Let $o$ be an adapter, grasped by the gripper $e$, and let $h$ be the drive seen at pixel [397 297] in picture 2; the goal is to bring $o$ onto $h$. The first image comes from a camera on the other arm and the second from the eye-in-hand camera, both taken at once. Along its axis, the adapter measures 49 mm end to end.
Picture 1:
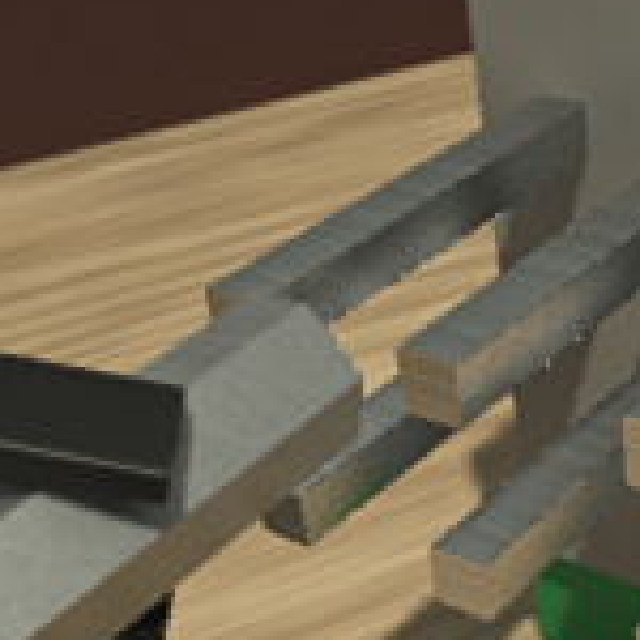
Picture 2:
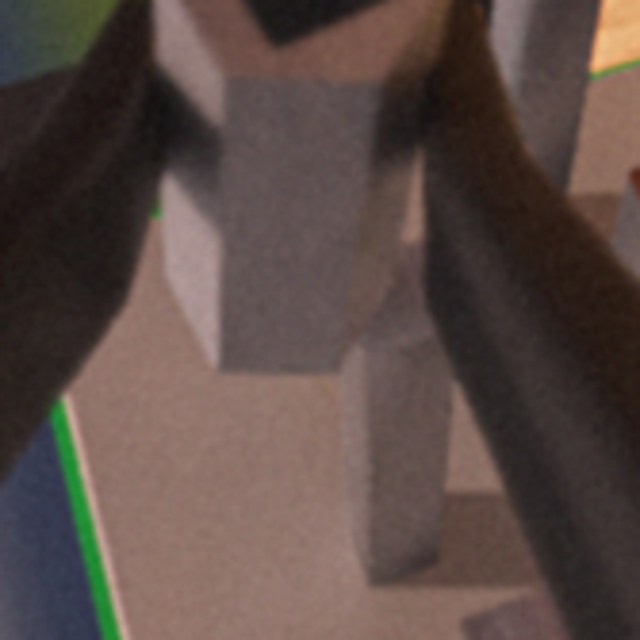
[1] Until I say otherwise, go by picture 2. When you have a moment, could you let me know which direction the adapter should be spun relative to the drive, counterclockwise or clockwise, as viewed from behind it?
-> Clockwise
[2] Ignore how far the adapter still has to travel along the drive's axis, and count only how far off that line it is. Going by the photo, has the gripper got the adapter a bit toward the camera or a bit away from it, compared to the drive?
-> A bit toward the camera, 5 mm.
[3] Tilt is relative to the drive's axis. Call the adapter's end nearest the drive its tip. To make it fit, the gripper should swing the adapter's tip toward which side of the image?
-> Right
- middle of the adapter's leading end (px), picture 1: x=305, y=366
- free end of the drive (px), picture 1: x=429, y=388
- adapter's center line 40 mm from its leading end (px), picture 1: x=15, y=583
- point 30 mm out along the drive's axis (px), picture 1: x=255, y=516
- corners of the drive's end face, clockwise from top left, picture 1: x=393, y=345, x=455, y=363, x=464, y=431, x=404, y=411
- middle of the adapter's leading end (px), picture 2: x=279, y=278
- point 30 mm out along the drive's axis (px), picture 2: x=400, y=147
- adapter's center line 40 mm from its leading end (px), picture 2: x=299, y=33
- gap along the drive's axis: 17 mm
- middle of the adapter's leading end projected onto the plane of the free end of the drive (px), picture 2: x=287, y=355
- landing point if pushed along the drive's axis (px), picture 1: x=404, y=300
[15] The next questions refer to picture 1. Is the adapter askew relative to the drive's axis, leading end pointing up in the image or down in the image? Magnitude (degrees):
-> up, 2°
